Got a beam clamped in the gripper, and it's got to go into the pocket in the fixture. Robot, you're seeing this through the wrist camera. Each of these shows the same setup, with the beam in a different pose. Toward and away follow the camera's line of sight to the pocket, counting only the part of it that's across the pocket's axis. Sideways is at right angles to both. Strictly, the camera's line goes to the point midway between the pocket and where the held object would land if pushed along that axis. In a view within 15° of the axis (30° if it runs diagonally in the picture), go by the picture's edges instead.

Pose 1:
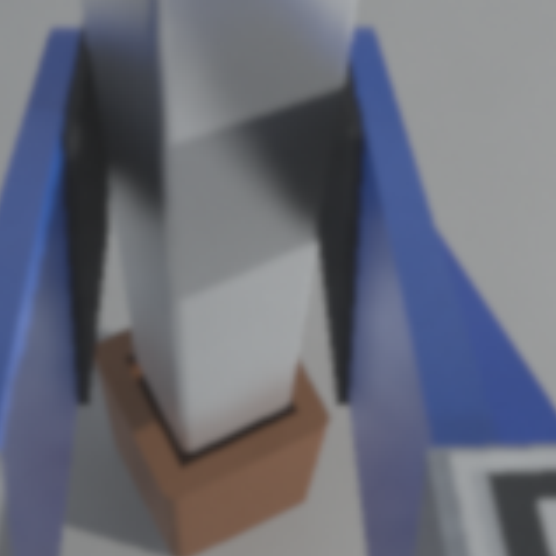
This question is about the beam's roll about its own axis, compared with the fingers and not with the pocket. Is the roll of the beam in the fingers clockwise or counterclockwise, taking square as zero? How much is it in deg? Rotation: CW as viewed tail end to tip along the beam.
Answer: Counterclockwise, 27°

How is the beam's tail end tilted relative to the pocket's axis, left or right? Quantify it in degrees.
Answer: 0°

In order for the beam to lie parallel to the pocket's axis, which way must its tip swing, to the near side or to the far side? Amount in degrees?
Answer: 0°

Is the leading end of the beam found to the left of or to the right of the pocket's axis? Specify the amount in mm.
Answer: Right, 0.2 mm

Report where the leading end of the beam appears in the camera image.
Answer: [212, 377]

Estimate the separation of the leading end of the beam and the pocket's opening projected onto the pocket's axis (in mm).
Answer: 4.6 mm

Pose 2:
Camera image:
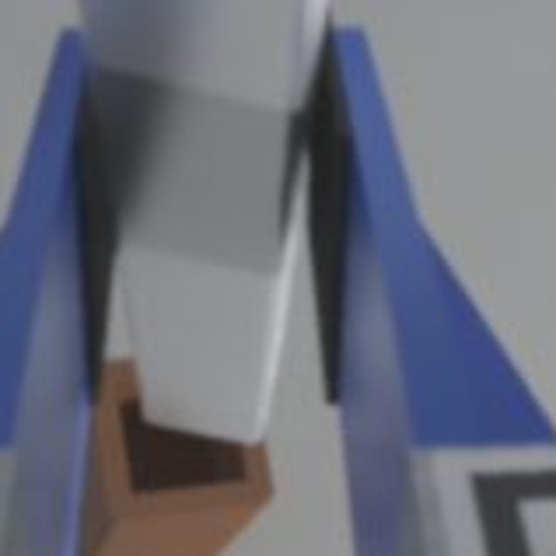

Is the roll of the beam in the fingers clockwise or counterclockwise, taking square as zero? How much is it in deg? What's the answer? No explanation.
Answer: Clockwise, 12°

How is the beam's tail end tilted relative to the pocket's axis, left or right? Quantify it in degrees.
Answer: Left, 8°

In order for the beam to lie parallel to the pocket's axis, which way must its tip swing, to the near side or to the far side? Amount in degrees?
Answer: Near side, 6°

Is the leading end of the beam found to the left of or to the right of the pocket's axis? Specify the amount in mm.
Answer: Right, 0.1 mm

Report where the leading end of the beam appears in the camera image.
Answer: [213, 377]

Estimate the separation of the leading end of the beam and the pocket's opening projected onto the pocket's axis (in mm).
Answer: 24.8 mm

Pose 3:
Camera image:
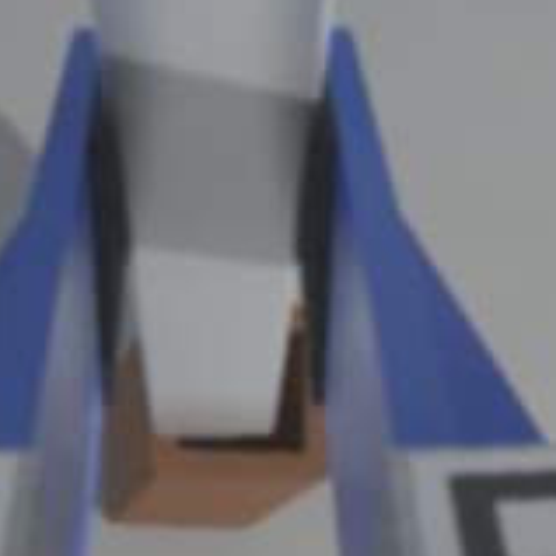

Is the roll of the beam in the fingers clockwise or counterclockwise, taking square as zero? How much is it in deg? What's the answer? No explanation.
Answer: 0°

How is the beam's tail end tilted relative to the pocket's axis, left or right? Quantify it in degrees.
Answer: Left, 11°

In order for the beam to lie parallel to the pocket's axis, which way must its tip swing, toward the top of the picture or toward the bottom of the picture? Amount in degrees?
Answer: Up, 3°

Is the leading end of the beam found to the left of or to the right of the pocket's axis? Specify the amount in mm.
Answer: Left, 4.7 mm

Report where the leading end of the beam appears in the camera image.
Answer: [213, 377]

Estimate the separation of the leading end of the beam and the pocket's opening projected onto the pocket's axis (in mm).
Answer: 3.7 mm
